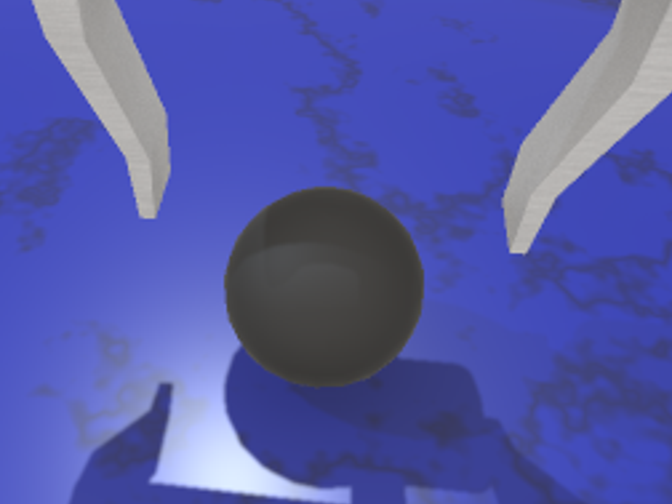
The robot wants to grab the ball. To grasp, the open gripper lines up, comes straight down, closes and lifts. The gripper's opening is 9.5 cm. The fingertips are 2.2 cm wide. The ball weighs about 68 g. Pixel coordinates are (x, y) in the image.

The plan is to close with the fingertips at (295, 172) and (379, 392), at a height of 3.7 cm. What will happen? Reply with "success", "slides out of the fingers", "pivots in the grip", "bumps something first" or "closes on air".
success
